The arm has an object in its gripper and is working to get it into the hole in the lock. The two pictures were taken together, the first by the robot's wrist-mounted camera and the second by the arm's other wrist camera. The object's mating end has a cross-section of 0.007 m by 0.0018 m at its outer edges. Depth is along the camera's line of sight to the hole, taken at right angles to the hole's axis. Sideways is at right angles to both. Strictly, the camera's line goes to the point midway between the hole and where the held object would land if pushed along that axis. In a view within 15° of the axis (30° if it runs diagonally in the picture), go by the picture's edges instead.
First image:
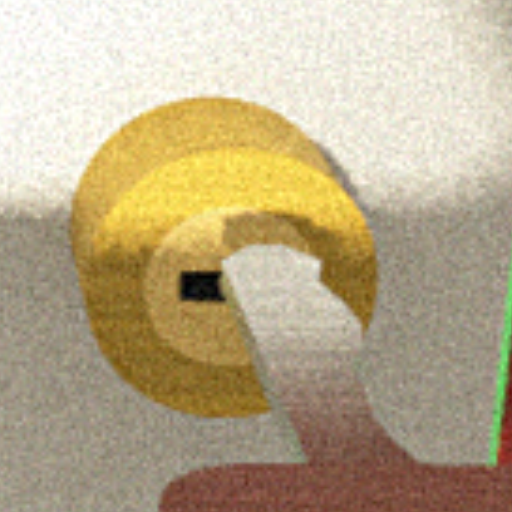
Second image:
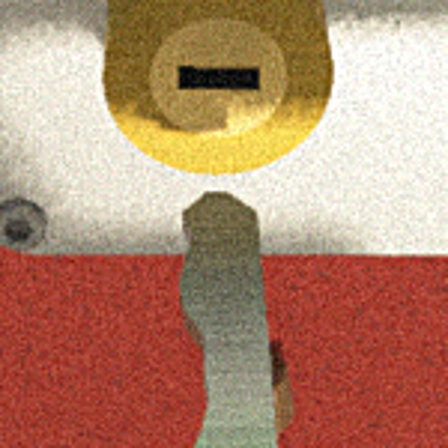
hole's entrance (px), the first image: [230, 286]
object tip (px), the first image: [265, 257]
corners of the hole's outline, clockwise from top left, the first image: [179, 269], [283, 271], [281, 303], [178, 301]
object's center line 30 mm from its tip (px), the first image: [365, 463]
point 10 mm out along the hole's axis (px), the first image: [253, 341]
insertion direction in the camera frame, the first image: [0.04, -0.30, 0.95]
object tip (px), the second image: [216, 200]
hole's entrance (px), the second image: [218, 78]
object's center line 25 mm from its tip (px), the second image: [225, 392]
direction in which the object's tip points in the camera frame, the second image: [-0.06, -0.44, 0.89]
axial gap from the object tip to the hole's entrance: 10.5 mm
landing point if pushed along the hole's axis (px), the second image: [214, 137]
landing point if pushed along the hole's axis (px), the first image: [239, 204]
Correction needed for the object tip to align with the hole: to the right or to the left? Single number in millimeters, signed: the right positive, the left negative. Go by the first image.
-3.1
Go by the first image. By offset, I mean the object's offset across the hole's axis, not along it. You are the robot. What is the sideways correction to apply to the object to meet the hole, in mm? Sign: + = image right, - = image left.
-3.1 mm
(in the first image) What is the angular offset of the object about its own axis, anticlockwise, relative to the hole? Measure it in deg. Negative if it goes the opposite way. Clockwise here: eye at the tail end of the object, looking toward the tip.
1
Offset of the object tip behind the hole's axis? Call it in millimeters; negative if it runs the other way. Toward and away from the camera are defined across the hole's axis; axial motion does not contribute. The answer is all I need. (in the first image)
-5.8
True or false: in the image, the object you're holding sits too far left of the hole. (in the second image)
True
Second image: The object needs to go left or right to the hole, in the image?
Right
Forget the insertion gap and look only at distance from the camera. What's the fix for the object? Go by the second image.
Move it toward the camera.
